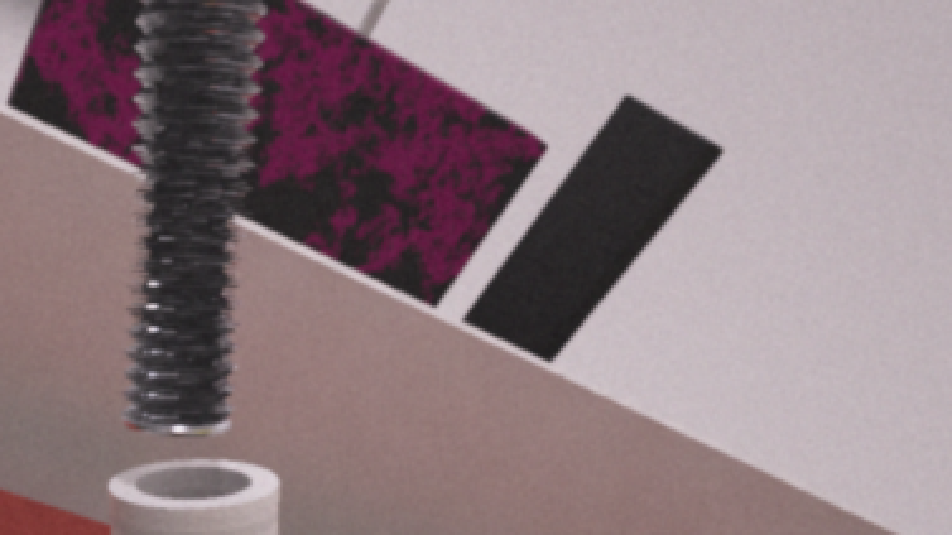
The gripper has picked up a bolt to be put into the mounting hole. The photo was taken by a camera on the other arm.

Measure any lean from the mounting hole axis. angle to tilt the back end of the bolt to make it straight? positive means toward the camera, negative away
+3°

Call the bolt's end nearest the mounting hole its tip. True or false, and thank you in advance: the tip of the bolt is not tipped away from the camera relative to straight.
True

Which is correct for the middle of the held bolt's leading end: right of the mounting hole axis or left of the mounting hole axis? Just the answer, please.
left

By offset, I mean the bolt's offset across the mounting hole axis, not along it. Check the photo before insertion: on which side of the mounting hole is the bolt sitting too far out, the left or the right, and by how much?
The left, 3 mm

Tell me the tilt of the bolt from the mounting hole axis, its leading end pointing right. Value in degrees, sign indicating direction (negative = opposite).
-5

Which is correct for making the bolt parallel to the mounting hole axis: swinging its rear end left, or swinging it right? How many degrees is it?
5° left

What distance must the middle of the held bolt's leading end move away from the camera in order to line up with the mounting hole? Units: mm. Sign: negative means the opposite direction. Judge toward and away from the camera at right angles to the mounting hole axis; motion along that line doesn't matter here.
-4

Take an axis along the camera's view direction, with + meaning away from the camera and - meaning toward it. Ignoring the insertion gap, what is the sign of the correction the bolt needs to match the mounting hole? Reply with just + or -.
-

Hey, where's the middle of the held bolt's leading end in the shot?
x=176, y=426

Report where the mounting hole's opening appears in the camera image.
x=193, y=482

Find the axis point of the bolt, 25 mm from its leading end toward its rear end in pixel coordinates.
x=185, y=276

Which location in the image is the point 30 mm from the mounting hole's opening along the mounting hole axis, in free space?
x=190, y=305

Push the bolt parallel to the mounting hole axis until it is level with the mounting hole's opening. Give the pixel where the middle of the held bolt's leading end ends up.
x=177, y=476
